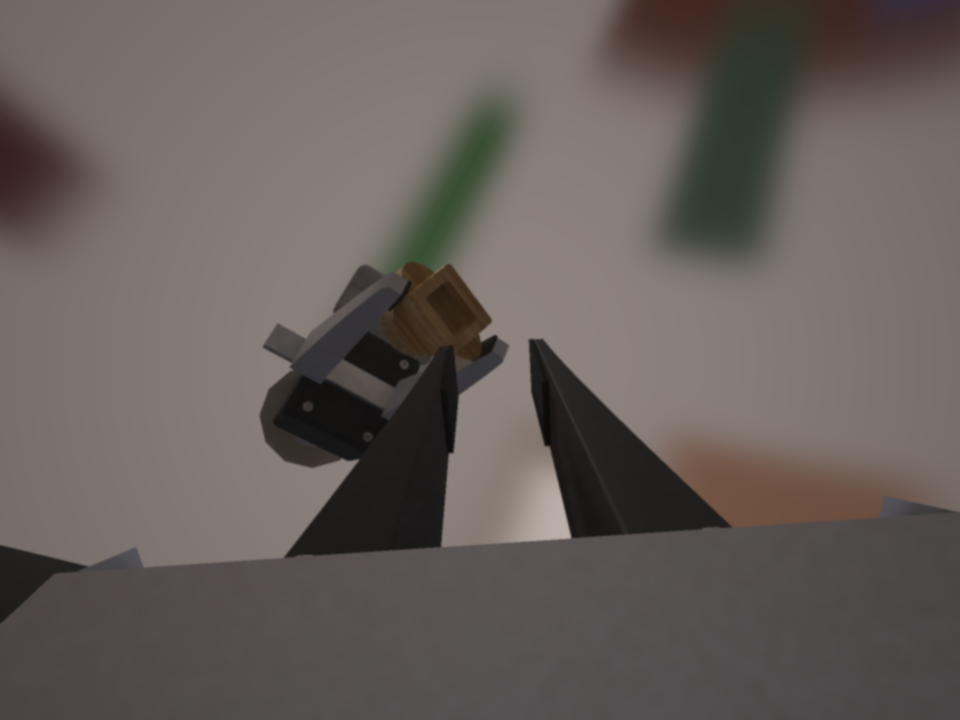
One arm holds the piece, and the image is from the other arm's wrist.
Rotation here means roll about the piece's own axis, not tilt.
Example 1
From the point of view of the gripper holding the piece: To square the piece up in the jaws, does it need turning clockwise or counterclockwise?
Clockwise
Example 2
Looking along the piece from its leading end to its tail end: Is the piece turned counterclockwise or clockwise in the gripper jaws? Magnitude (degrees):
21° clockwise
